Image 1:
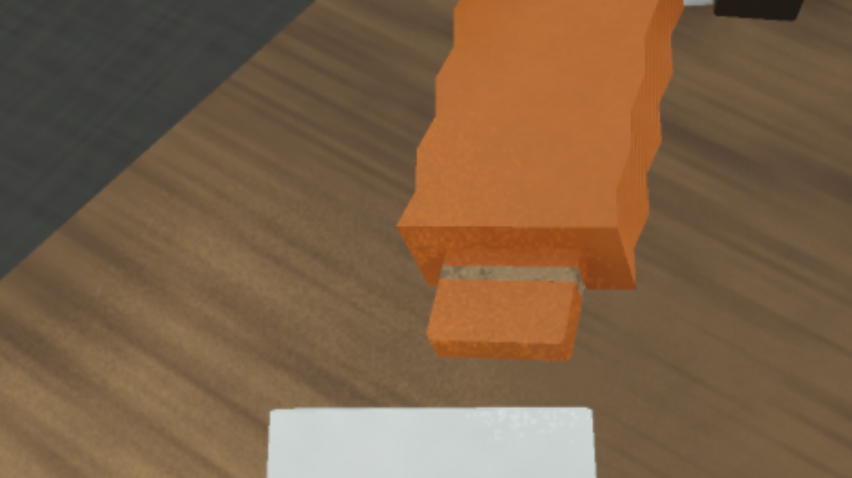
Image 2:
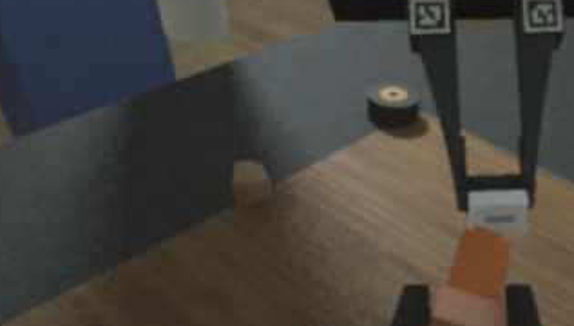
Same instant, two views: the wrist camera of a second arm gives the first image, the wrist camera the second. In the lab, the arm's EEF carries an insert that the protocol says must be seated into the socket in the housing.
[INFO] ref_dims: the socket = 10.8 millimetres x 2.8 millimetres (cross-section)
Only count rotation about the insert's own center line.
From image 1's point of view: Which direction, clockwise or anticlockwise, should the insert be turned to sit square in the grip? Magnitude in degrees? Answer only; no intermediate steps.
clockwise, 18 deg

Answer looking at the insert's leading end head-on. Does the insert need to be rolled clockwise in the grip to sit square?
yes

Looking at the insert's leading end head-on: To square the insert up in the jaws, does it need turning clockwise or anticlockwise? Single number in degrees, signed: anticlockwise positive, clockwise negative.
-18

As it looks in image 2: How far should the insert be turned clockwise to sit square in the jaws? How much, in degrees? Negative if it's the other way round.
-18
